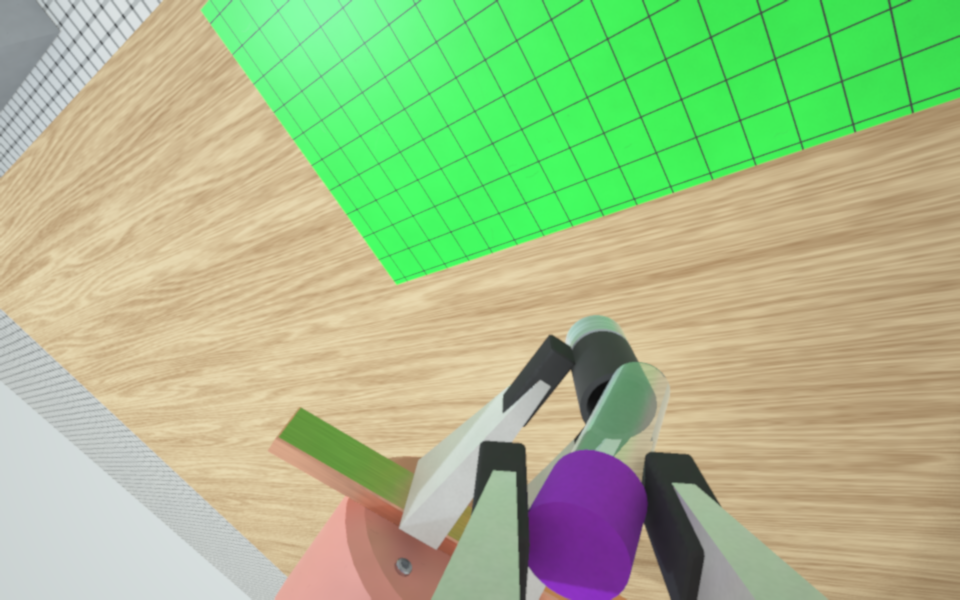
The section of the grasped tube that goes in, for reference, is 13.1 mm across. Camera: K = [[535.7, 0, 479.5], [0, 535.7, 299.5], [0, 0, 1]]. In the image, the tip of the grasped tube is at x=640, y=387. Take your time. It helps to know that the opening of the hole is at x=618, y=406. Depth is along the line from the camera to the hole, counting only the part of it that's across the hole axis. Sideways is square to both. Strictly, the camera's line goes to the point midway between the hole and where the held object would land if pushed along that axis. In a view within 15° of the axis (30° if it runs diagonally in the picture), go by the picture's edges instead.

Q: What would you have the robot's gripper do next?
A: Tilt the grasped tube's tail end 19 deg right and 11 deg away from the camera, pivoting on its tip. Move the grasped tube 6.5 mm left and 4.2 mm away from the camera. Then guide it straight in.
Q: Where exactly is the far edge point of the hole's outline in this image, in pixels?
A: x=628, y=432
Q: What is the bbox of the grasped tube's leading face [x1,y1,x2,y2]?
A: [614, 363, 667, 410]
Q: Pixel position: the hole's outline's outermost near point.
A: x=607, y=380
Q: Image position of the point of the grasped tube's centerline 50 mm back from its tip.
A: x=585, y=521
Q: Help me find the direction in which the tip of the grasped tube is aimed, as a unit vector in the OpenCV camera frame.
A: [0.42, -0.26, 0.87]
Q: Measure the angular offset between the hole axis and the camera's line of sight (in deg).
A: 31 deg
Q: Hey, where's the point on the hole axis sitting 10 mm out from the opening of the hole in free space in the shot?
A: x=626, y=429
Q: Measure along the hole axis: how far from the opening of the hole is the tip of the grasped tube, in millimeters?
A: 2.3 mm
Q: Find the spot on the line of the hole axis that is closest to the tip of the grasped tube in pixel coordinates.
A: x=620, y=411
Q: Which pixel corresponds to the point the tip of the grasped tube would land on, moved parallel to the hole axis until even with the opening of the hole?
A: x=638, y=382
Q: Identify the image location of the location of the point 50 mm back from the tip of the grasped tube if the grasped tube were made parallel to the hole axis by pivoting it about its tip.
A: x=718, y=553
